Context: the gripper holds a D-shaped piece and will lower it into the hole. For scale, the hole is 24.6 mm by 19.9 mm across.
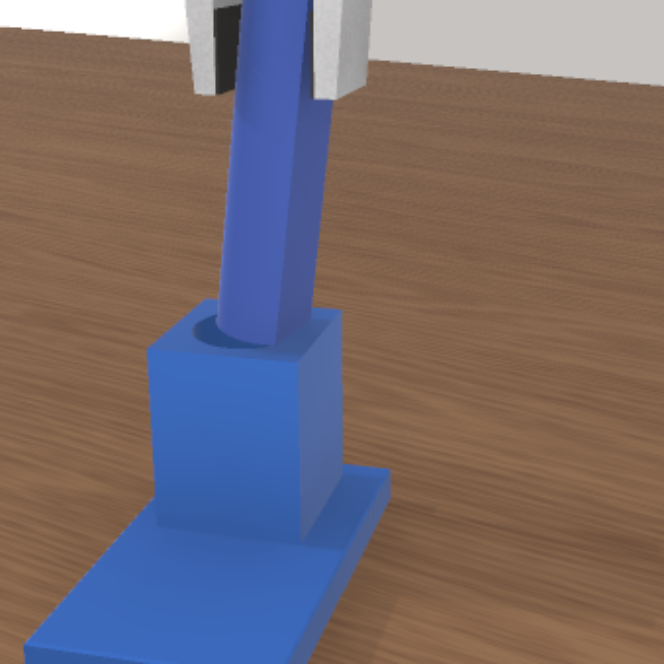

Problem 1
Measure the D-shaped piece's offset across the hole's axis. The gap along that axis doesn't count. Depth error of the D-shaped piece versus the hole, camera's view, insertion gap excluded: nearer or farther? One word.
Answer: nearer
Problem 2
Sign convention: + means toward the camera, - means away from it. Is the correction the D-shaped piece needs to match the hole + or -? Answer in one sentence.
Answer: The correction is -.
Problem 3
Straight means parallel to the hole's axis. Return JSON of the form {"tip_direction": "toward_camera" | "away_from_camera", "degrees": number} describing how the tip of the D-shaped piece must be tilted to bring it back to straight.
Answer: {"tip_direction": "toward_camera", "degrees": 2}
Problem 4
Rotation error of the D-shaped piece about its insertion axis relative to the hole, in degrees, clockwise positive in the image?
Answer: +7
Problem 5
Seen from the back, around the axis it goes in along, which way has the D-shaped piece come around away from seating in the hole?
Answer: Clockwise
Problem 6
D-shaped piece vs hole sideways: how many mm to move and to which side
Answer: 4.2 mm, left
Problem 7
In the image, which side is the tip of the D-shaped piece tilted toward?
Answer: Left
